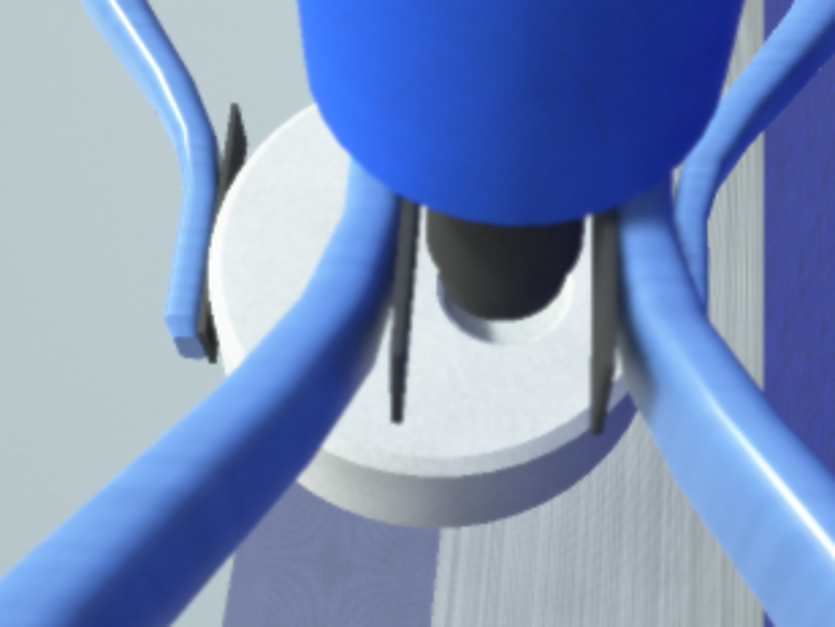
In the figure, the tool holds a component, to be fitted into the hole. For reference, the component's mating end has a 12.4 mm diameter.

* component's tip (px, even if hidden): (502, 269)
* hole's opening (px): (504, 284)
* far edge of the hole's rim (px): (508, 230)
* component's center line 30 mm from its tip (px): (513, 87)
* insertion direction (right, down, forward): [-0.05, 0.61, 0.79]
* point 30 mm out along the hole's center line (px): (516, 133)
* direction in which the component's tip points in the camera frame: [-0.04, 0.60, 0.80]
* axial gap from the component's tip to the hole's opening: 26 mm
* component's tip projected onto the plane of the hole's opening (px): (493, 392)
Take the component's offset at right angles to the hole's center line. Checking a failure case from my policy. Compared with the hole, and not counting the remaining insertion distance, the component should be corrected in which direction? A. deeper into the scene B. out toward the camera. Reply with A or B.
A
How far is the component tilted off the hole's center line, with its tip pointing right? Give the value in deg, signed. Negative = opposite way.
0
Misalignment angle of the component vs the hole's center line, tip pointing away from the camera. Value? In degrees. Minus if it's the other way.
1
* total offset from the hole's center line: 13 mm
